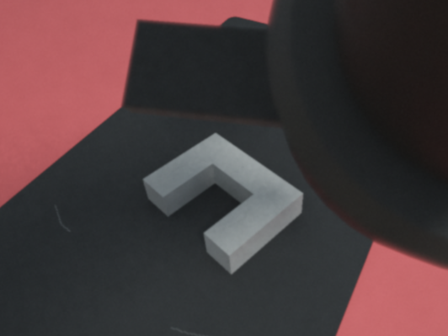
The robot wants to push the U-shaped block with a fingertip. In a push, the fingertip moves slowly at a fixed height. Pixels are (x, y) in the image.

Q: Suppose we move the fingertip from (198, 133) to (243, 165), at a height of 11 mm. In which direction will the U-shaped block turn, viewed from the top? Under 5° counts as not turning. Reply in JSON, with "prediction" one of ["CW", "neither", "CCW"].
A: {"prediction": "CW"}

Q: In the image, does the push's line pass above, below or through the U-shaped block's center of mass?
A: Above it
